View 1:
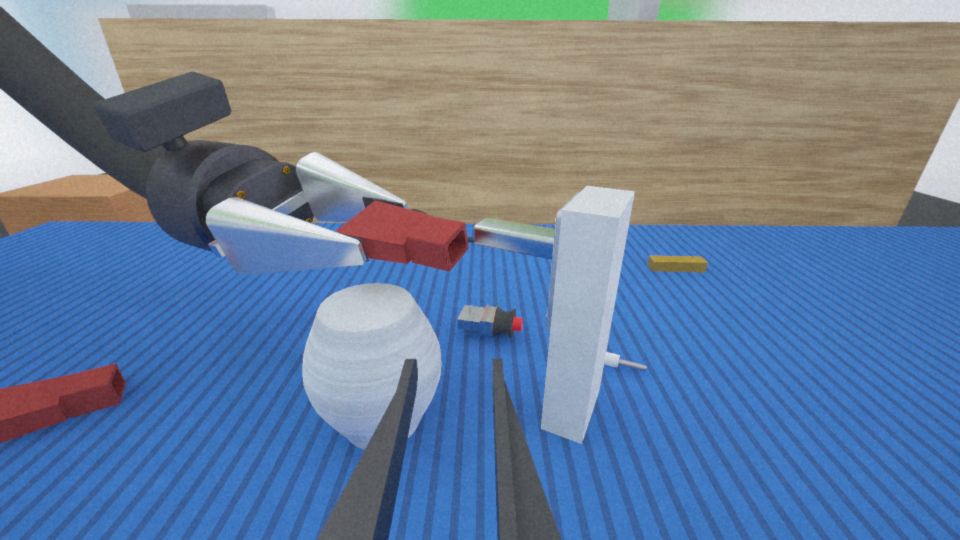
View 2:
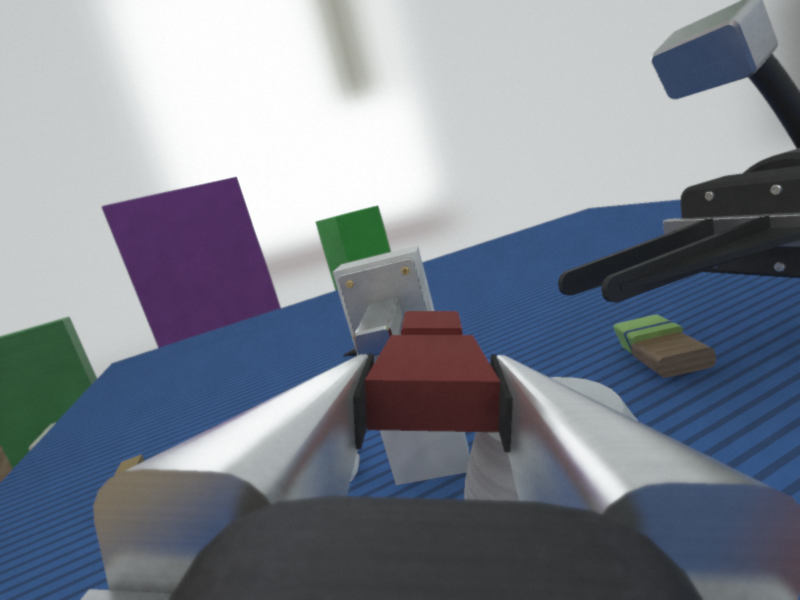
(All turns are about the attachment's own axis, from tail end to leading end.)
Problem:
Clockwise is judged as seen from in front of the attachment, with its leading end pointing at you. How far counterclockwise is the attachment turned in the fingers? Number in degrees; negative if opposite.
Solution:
0
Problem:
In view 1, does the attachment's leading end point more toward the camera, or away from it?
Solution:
toward
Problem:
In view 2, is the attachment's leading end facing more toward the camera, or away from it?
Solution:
away
